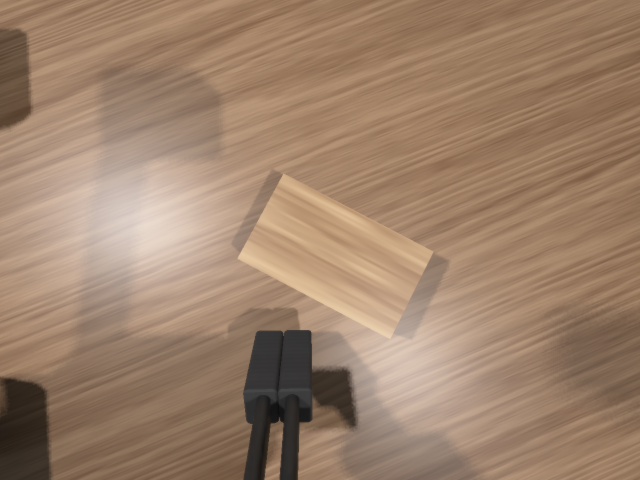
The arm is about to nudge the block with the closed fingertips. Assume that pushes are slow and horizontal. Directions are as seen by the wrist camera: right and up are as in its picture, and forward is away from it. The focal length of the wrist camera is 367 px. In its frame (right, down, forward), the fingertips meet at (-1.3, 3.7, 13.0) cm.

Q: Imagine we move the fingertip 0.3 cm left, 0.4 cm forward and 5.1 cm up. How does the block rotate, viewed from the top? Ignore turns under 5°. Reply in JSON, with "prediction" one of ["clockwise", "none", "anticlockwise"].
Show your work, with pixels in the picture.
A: The push goes from (284, 344) to (276, 200).
In the picture, it goes mostly up.
The center of mass is at (334, 256).
The push's line passes left of the center of mass.
Pushing up, left of the center of mass, turns it clockwise.
Answer: {"prediction": "clockwise"}
